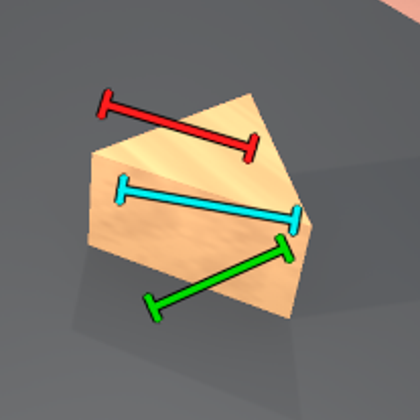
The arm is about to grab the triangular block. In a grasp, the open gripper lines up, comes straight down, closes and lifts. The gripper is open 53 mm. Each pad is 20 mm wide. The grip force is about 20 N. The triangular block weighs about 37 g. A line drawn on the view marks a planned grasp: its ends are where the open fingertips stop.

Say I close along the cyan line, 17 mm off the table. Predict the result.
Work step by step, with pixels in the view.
Open fingertips: (121, 189) and (295, 220)
Way in: a finger hits the triangular block at (109, 155).
Answer: A finger hits the triangular block on the way in.
